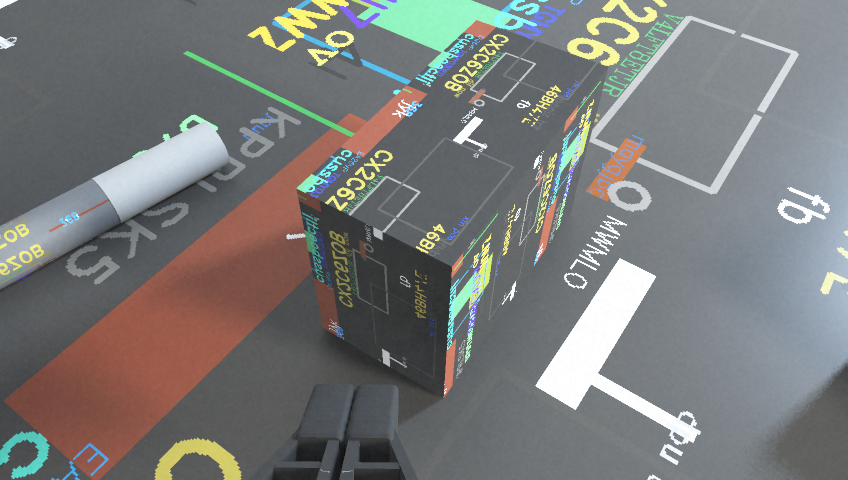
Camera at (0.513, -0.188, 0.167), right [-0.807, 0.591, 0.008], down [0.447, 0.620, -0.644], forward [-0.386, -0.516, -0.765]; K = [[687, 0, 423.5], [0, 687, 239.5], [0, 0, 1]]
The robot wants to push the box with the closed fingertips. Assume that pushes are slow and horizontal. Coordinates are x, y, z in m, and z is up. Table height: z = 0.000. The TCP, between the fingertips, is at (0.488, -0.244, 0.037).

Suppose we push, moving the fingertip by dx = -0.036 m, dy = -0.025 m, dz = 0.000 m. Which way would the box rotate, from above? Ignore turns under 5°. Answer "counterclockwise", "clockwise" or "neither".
neither

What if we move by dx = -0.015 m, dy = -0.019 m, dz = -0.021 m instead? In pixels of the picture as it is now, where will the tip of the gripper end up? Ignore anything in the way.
(371, 370)

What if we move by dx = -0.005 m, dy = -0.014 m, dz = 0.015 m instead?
(335, 321)
